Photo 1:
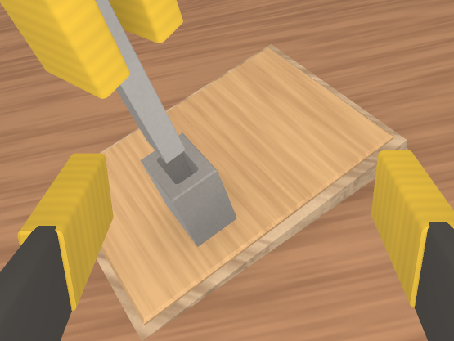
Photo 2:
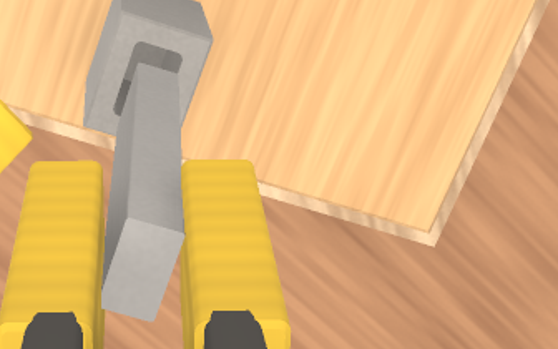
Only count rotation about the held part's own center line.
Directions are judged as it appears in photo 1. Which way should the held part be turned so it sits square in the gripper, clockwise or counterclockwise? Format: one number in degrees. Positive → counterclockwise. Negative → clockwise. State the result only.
+18
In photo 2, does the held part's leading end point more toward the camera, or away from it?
Away
